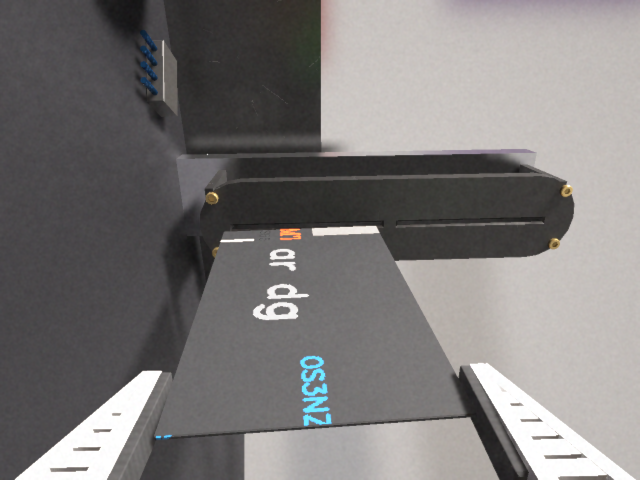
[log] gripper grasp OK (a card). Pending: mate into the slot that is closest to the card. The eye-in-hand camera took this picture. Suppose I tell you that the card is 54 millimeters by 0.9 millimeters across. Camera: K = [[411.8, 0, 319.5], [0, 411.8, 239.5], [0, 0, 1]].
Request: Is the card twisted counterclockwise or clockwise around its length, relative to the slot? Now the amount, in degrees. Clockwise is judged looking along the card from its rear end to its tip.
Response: 0 degrees
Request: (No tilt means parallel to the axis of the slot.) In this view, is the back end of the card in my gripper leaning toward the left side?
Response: No
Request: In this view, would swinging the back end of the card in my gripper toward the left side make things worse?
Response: No
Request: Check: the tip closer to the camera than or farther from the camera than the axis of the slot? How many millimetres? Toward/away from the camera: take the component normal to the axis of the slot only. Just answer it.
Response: 0 mm
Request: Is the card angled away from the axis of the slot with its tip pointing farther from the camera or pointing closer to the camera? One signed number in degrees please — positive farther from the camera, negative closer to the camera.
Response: -1
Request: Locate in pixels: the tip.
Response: (300, 229)
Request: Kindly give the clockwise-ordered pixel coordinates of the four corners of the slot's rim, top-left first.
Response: (234, 226), (379, 222), (379, 226), (234, 229)
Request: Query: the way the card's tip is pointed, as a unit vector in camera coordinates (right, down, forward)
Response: [-0.08, -0.41, 0.91]
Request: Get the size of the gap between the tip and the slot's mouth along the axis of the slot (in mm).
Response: 3
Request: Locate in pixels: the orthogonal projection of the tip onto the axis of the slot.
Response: (307, 228)
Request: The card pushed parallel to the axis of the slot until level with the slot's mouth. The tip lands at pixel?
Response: (300, 226)
